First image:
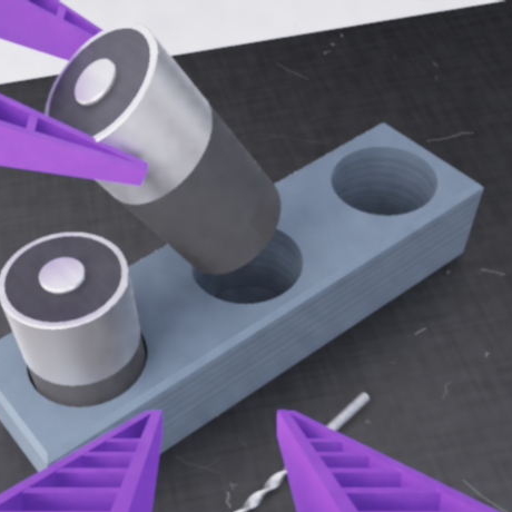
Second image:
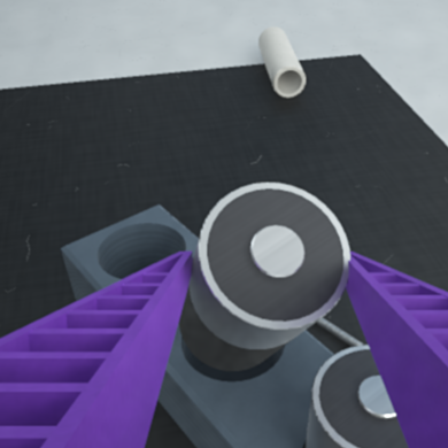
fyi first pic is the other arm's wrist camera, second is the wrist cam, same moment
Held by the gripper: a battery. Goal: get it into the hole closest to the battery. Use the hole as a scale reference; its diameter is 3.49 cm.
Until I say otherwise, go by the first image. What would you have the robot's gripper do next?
Tilt the battery's upper end 29° right and 12° farther from the camera, pivoting on its tip. Move the battery 4 mm right. Then slide it straight in.
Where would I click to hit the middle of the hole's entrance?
(246,261)
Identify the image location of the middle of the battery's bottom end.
(231,224)
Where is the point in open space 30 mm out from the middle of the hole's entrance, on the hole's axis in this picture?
(245,182)
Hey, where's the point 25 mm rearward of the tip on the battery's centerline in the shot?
(184,174)
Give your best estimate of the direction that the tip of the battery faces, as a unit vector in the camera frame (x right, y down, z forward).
[0.53, 0.31, 0.79]
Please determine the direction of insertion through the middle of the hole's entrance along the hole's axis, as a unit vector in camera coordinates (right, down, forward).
[0.06, 0.54, 0.84]
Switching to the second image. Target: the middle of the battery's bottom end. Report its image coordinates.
(231,318)
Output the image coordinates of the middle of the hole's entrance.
(233,338)
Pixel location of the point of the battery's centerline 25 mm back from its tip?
(246,297)
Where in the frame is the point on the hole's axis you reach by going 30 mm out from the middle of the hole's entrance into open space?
(231,273)
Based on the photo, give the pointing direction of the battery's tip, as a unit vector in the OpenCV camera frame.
[-0.19, 0.32, 0.93]
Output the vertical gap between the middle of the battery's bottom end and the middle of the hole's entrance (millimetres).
15
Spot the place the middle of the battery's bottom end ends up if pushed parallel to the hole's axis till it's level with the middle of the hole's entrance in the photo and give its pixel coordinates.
(232,349)
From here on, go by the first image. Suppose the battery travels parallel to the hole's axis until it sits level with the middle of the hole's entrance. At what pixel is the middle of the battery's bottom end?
(232,262)
